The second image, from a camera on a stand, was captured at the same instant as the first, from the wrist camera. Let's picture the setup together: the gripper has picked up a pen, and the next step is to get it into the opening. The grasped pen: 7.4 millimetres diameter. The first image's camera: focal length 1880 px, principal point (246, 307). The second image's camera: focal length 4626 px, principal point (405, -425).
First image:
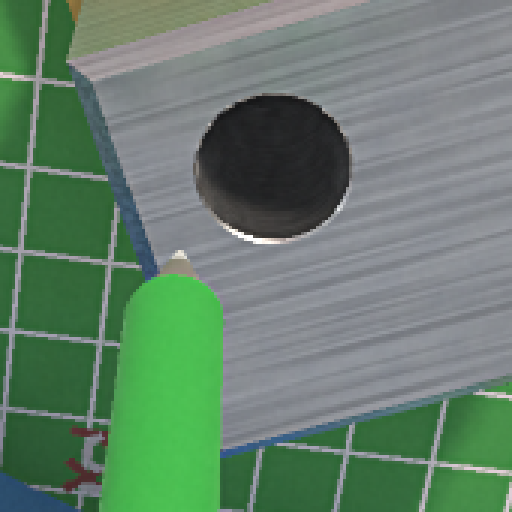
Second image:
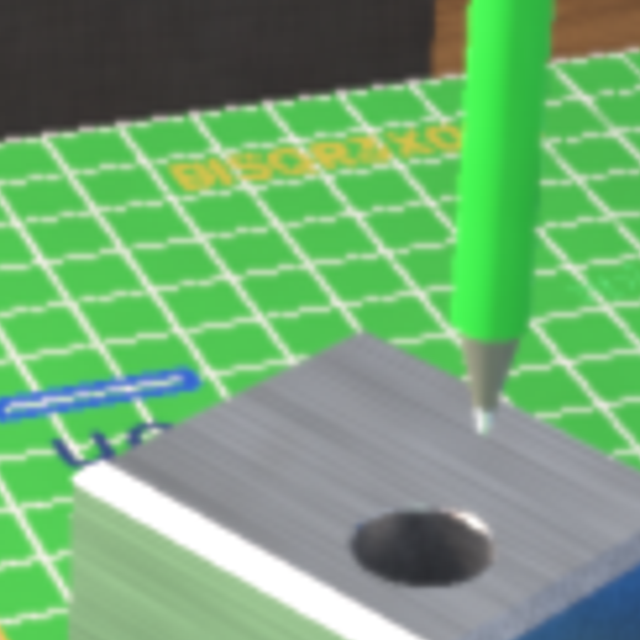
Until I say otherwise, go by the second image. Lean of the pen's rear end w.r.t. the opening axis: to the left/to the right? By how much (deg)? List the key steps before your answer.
Leading end at (483, 433)
30 mm back along its center line: (502, 143)
If it were straight, that would be at (502, 143)
The difference has a component of 0.0 px to the left
At about 11.02 px/mm, that's 0.0 / 11.02 = 0.0 mm
Its rear end leans asin(0.0 / 30) = 0° that way
Final answer: 0°
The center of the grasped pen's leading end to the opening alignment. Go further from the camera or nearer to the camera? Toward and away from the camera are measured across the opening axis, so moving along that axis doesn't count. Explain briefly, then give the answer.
The second image: leading end at (483, 433), opening at (422, 546)
The first image: leading end at (179, 254), opening at (273, 169)
Let g be the gap along the axis, d the offset away from the second image's camera, and s the offset to the right in the second image
s ≈ 5.0 mm
In the second image it looks 10.5 mm out along the axis: 0.85 g + 0.53 d = 10.5
In the first image it looks -7.8 mm across the axis (right is positive): 0.81 d - 0.59 s = -7.8
Solving: g = 16.1 mm, d = -6.0 mm
Final answer: further
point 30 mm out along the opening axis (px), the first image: (279, 320)
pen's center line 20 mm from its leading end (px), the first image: (170, 370)
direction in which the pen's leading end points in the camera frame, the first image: [0.00, -0.43, 0.90]
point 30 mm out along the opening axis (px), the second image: (440, 266)
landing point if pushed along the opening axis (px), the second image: (473, 584)
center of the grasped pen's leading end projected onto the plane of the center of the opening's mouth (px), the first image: (185, 179)
